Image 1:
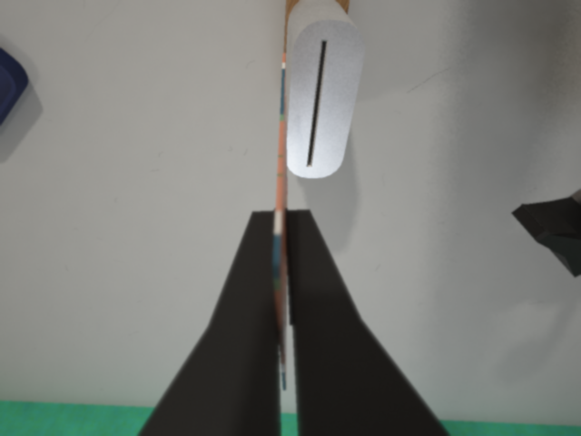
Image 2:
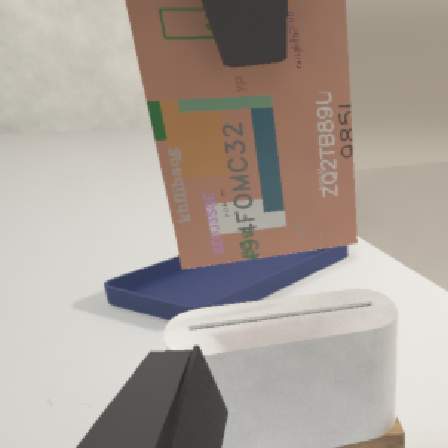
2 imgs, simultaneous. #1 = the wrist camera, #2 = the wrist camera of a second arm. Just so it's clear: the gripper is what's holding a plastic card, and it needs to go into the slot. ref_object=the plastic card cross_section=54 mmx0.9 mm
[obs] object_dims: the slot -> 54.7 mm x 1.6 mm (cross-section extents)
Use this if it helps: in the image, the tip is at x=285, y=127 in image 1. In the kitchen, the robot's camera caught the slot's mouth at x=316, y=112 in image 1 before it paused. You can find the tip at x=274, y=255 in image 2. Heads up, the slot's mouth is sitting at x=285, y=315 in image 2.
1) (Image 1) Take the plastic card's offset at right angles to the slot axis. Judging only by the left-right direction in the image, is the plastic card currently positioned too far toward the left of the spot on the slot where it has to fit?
Yes
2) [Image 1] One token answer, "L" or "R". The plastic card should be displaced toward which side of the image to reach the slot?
R
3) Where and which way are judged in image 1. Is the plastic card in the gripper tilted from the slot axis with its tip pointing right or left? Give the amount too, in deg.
2.7 degrees right
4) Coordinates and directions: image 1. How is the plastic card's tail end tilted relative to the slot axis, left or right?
left
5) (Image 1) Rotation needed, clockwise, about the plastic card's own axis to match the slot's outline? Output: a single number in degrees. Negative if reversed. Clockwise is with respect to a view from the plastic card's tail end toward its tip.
4.0
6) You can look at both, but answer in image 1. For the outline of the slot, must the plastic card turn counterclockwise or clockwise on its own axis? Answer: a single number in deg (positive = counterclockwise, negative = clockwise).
-4.0
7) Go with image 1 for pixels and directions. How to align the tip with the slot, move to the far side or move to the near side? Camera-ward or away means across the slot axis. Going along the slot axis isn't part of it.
far side
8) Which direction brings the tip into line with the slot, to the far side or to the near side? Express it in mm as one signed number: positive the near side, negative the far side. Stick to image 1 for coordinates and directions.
-3.2
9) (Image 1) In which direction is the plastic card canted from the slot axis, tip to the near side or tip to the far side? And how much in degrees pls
0.4 degrees to the near side
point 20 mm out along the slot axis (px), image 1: x=321, y=136
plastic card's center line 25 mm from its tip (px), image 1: x=284, y=165
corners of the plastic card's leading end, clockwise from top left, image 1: x=282, y=57, x=285, y=57, x=287, y=179, x=285, y=179
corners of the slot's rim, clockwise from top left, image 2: x=192, y=326, x=368, y=302, x=369, y=304, x=193, y=329
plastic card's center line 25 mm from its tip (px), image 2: x=264, y=173
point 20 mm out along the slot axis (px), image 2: x=279, y=254
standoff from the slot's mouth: 13.9 mm
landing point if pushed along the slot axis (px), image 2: x=278, y=295
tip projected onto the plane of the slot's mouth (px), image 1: x=284, y=111
